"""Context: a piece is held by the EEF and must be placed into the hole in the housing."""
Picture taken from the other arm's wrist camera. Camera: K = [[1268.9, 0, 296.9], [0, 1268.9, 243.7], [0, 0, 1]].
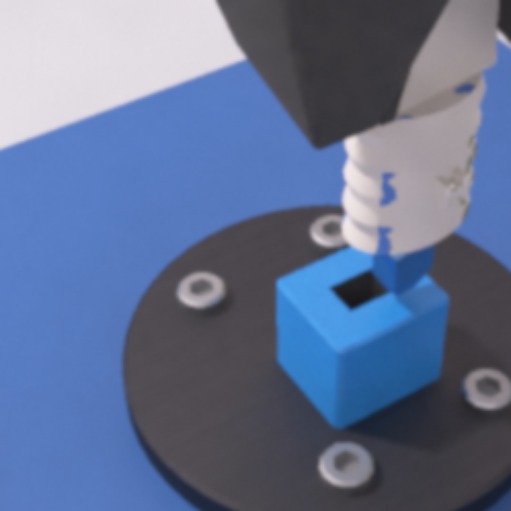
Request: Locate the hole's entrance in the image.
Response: (362,288)
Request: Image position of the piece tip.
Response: (400,286)
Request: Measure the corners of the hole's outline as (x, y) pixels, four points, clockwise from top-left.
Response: (328,287), (374,266), (397,289), (350,311)
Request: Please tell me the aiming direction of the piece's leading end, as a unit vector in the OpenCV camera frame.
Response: [0.00, 0.73, 0.69]
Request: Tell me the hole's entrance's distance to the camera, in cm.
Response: 14.6 cm
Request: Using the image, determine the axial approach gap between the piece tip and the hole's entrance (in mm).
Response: 1.5 mm
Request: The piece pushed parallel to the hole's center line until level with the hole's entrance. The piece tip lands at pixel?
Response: (399,295)
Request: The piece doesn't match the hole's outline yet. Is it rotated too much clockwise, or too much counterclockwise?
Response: It's rotated too much counterclockwise.
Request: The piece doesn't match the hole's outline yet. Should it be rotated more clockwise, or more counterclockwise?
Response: It should be rotated more clockwise.
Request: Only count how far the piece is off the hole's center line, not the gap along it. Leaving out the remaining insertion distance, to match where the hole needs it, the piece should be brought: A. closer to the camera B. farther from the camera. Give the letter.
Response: B
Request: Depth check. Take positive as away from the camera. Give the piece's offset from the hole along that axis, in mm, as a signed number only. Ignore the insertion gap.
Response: -0.7
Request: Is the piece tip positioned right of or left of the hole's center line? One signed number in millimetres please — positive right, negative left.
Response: 4.3
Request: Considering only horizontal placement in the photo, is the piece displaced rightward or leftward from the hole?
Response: It's displaced rightward.
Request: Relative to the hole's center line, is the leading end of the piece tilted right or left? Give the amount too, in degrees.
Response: 0 degrees
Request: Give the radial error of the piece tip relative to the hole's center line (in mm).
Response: 4.4 mm
